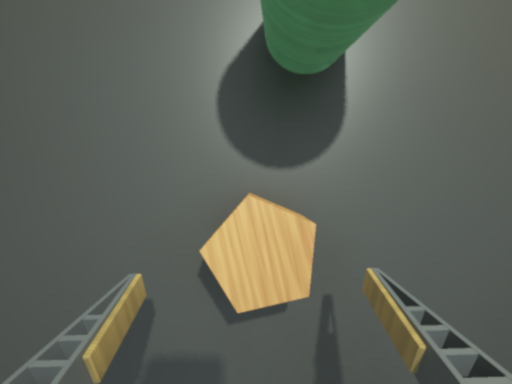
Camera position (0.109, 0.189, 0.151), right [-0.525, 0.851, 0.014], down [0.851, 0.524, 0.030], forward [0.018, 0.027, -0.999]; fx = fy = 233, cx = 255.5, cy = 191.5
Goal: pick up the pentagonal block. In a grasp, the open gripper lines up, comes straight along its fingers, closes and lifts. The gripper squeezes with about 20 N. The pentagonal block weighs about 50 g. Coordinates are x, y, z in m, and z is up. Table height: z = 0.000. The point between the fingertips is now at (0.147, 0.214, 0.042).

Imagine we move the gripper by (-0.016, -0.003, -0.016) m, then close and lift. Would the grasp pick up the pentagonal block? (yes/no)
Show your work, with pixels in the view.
Open fingertips: (167, 244) and (360, 239)
Their height above the table: 0.026 m
Way in: clear.
The fingers overlap it by 0.013 m from their tips.
Width at the pads: 0.057 m
Once gripped, the pads press on it head-on.
Weight: about 50 g
Center of mass: (260, 246)
The pads can hold that.
Answer: yes
